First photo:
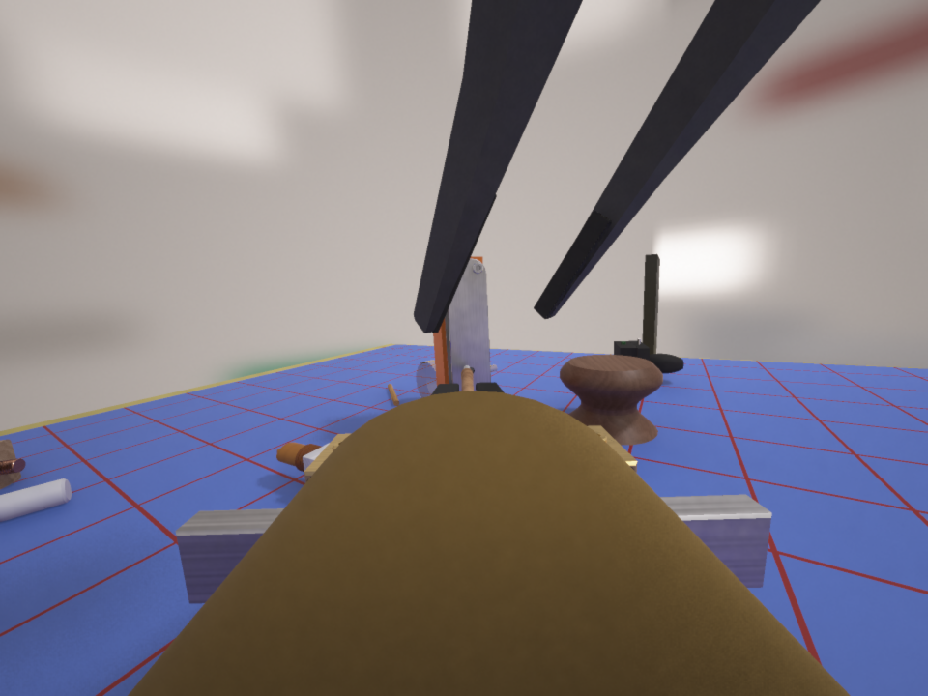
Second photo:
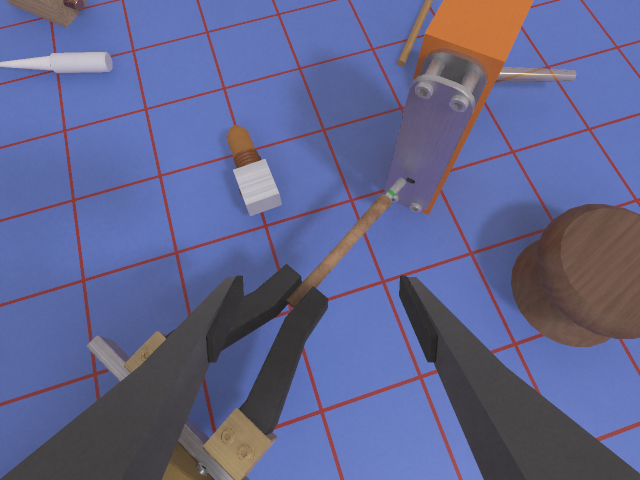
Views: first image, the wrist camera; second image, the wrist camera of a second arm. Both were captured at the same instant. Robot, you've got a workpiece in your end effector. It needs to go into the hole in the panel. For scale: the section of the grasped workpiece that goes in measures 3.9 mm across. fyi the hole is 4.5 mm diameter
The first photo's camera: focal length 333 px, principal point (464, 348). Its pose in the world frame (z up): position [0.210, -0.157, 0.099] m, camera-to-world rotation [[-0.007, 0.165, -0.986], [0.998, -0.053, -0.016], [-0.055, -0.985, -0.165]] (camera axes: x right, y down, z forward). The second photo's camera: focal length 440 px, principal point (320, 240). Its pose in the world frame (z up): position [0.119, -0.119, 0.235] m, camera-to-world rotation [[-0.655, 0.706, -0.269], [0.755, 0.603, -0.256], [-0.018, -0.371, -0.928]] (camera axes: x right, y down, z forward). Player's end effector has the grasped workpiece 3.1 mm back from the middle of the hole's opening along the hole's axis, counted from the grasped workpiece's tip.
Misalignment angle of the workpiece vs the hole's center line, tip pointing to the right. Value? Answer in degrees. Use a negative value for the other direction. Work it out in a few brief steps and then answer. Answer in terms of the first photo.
Tip at (466, 368)
30 mm back along its center line: (467, 382)
If it were straight, that would be at (481, 381)
The difference has a component of 13.4 px to the left
At about 1.95 px/mm, that's 13.4 / 1.95 = 6.9 mm
Its rear end leans asin(6.9 / 30) = 13° that way, so its tip points to the right
Answer: 13

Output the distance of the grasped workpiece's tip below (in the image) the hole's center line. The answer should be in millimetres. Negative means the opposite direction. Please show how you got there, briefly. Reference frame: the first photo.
Tip at (466, 368), hole at (470, 371)
Gap along the axis ≈ 3.1 mm
Pushed straight in, it lands at (465, 367)
Its miss has a component of 3.6 px toward the top of the picture
Scale that way ≈ 1.64 px/mm
Offset = 3.6 / 1.64 = 2.2 mm
Answer: -2.2

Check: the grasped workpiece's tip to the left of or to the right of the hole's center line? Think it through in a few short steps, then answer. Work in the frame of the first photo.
Tip at (466, 368), hole at (470, 371)
Gap along the axis ≈ 3.1 mm
Pushed straight in, it lands at (465, 367)
Its miss has a component of 5.2 px to the left
Scale that way ≈ 1.63 px/mm
Offset = 5.2 / 1.63 = 3.2 mm
Answer: left
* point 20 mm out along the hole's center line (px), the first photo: (480, 378)
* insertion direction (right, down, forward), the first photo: [-0.23, -0.15, 0.96]
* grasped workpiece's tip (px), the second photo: (402, 180)
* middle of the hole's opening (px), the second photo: (410, 180)
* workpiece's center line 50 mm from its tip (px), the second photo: (333, 257)
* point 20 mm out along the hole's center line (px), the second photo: (393, 215)
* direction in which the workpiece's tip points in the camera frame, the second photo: [0.65, -0.71, 0.28]
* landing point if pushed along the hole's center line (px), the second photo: (405, 175)
